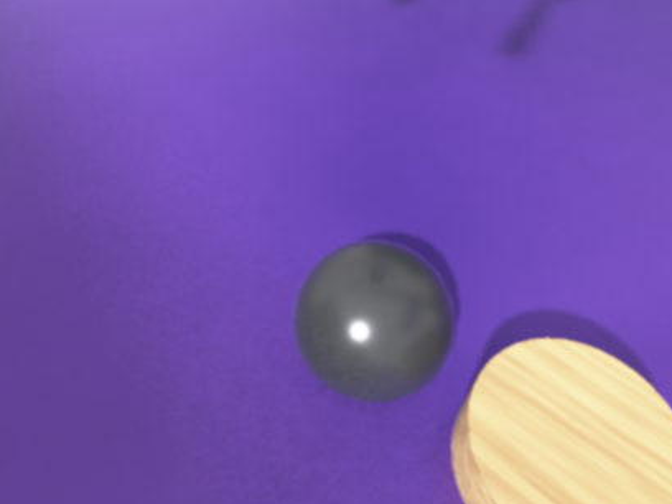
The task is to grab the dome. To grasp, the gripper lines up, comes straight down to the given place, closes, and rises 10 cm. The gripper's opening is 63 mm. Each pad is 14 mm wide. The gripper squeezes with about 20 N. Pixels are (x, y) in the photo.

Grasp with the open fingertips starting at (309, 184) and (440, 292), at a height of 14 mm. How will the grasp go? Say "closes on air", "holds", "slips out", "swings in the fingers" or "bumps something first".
bumps something first
